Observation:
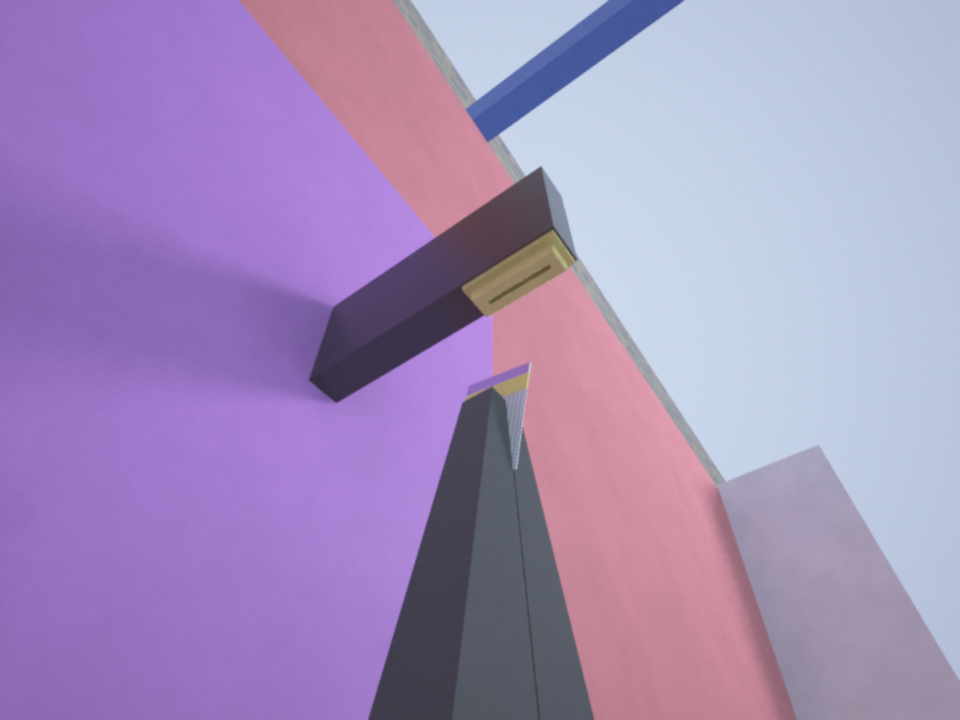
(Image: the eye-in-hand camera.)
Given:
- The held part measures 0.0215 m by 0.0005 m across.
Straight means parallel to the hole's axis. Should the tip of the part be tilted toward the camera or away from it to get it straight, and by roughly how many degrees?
Away from the camera, 5°
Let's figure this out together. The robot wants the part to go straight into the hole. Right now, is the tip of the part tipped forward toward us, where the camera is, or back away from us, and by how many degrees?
Forward toward us, 5 degrees.
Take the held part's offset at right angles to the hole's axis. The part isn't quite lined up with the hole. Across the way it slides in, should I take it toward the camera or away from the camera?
toward
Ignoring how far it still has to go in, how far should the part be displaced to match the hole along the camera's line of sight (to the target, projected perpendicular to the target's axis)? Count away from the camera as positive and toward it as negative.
-13 mm
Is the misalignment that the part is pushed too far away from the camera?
Yes
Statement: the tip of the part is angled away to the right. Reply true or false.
true
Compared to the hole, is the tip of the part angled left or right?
Right.
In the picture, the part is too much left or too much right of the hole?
Too much left
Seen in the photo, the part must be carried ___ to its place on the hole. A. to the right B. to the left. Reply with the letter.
A
